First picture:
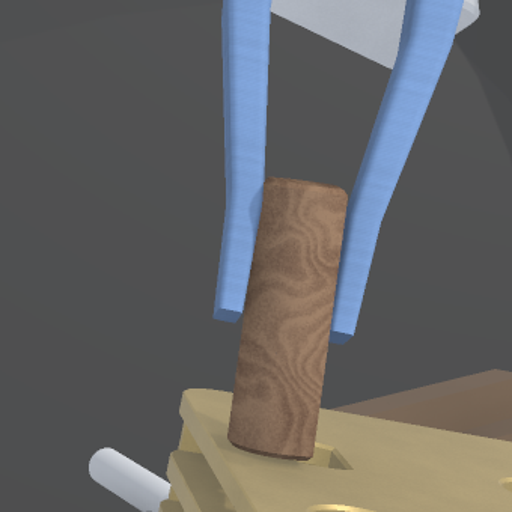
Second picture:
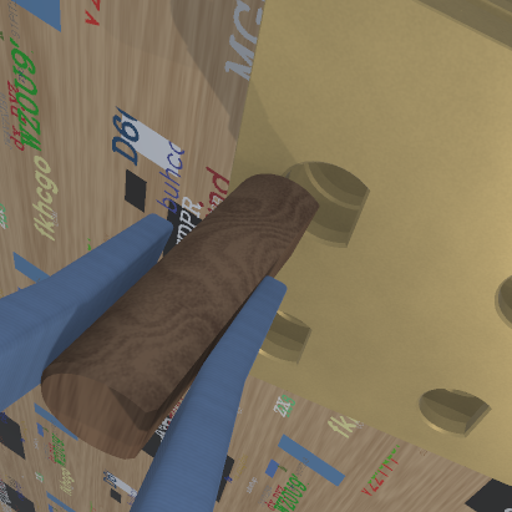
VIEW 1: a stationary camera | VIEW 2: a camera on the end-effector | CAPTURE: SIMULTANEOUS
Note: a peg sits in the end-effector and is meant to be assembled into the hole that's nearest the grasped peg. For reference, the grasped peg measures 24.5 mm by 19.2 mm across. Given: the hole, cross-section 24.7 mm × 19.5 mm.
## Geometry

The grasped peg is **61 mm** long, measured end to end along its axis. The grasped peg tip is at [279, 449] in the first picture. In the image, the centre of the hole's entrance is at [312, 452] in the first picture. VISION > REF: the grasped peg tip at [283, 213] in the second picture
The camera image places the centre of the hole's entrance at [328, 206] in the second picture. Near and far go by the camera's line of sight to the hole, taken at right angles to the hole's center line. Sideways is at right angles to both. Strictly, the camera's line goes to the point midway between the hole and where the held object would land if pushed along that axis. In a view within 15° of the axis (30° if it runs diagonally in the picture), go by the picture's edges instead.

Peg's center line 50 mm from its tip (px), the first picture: [308, 232]
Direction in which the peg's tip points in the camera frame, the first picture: [-0.14, 0.99, -0.07]
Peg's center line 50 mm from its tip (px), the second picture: [149, 367]
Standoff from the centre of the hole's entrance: 0.10 cm
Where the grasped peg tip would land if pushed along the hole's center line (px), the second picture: [284, 211]
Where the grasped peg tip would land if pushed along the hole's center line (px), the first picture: [278, 454]

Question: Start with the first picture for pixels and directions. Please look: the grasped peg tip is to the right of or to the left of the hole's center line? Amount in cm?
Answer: Left, 0.76 cm

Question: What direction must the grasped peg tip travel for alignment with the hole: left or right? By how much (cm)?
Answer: Right, 0.76 cm

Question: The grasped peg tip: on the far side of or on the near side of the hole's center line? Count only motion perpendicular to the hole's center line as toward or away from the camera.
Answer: Near side

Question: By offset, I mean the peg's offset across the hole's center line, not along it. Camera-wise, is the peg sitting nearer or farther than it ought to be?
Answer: nearer

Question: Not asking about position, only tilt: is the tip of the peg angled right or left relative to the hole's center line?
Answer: Right

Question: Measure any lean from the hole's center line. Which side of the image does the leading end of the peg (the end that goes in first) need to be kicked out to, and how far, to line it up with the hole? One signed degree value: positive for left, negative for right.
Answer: 4°

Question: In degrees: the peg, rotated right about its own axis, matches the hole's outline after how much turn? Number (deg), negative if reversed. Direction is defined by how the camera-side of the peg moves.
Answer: +7

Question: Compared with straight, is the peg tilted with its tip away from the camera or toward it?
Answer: It's tilted with its tip toward the camera.

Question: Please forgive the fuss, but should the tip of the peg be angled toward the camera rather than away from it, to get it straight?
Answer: No

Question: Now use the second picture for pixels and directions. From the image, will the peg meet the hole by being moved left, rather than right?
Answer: No

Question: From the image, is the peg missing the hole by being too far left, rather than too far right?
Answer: Yes
